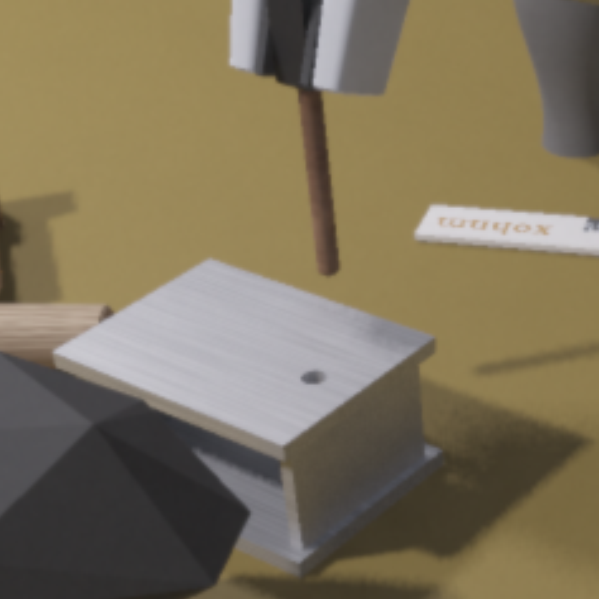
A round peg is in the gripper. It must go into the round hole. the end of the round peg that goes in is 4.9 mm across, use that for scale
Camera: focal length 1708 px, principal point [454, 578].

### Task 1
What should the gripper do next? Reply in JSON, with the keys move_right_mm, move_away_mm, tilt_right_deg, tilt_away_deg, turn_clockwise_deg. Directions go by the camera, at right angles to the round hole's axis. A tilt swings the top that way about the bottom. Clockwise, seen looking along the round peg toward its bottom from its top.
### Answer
{"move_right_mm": -5.4, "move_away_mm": -42.4, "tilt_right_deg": 0, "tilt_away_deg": 0, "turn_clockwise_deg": 0}
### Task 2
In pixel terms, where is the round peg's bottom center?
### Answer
[329, 272]
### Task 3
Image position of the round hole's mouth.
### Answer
[314, 377]
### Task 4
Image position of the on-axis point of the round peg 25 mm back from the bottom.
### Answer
[317, 165]
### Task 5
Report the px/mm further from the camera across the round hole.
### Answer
2.7
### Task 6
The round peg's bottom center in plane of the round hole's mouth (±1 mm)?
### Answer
yes
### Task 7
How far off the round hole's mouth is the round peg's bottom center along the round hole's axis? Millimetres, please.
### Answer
0.2 mm
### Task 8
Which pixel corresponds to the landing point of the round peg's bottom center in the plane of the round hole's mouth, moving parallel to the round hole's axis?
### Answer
[329, 273]
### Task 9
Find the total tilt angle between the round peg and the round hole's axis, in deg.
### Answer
0
